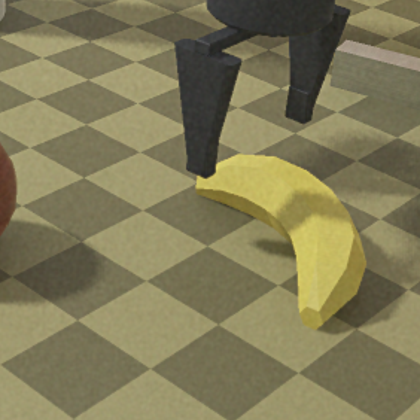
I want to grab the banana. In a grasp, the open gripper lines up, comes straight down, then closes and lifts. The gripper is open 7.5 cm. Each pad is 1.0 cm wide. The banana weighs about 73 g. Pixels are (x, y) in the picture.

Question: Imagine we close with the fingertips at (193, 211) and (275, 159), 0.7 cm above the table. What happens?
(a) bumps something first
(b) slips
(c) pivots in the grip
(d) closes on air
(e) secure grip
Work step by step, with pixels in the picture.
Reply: Way in: clear.
The fingers overlap it by 1.8 cm from their tips.
Width at the pads: 2.7 cm
Once gripped, the pads press on it about 10° from head-on.
Weight: about 73 g
Center of mass: (297, 221), 5.0 cm horizontally from the middle of where it's gripped
The pads can hold that.
Answer: e
